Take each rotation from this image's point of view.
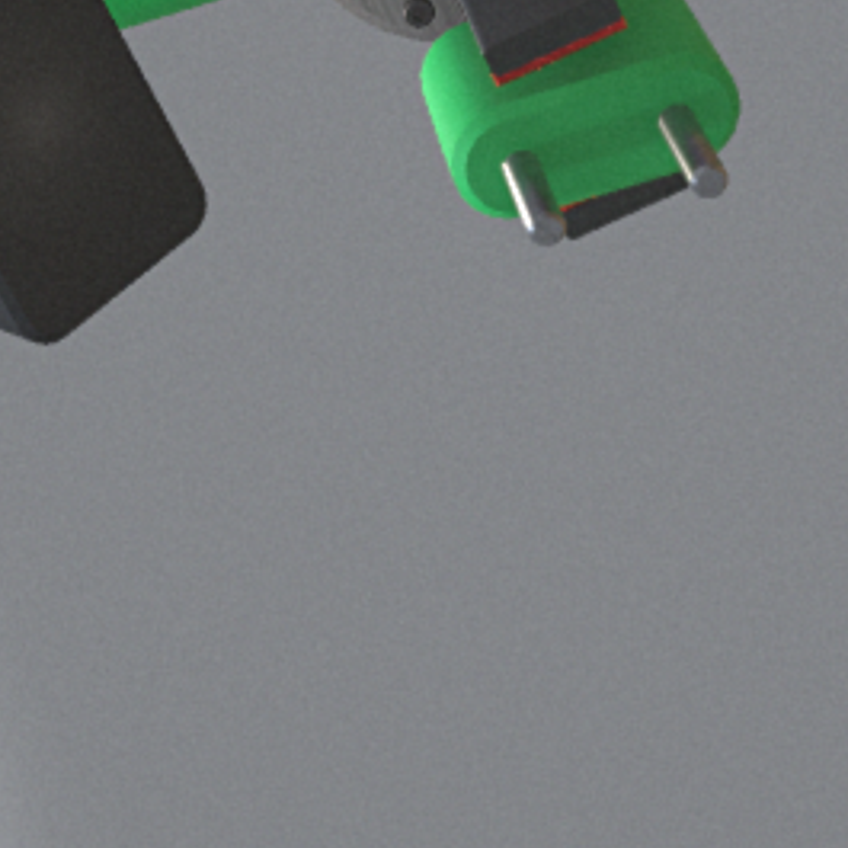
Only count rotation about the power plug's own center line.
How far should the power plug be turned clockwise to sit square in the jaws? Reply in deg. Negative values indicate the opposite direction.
-9
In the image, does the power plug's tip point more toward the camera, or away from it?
Toward
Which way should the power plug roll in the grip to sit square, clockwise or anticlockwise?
Anticlockwise
